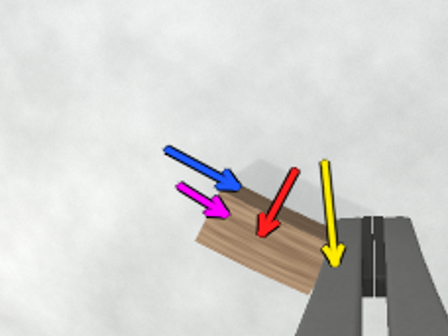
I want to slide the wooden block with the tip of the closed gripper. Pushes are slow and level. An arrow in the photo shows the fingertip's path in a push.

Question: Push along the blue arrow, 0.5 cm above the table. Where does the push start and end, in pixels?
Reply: From (167, 149) to (236, 186)

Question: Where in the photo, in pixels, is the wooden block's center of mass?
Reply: (267, 237)

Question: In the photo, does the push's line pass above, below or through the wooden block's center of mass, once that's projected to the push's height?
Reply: Above it

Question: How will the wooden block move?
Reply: It slides, and turns clockwise by about 10° (seen from above).
